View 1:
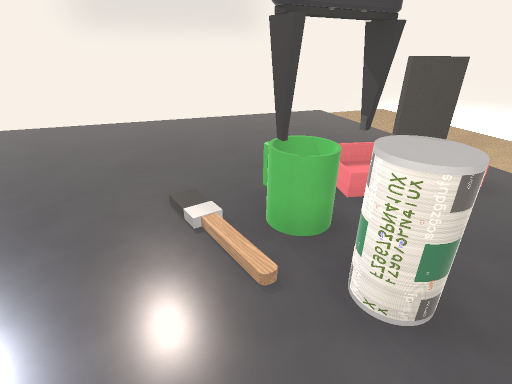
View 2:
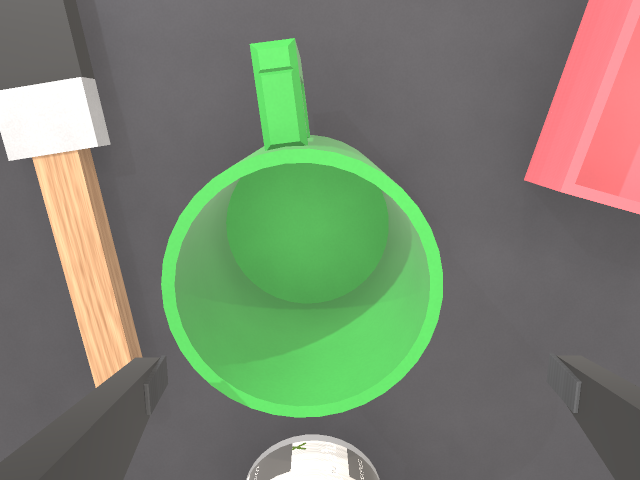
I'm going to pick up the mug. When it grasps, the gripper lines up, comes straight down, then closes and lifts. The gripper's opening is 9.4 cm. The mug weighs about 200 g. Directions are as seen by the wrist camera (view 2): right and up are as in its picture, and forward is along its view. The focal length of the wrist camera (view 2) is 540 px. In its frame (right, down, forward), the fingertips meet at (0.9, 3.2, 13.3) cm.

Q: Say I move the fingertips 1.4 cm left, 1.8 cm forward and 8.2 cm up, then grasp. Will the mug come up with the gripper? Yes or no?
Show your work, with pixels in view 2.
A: Open fingertips: (136, 63) and (471, 62)
Their height above the table: 6.5 cm
Way in: clear.
The fingers overlap it by 1.1 cm from their tips.
Width at the pads: 1.2 cm
Once gripped, the pads press on it head-on.
Weight: about 200 g
Center of mass: (303, 229), 5.3 cm horizontally from the middle of where it's gripped
The pads can hold that.
Answer: Yes
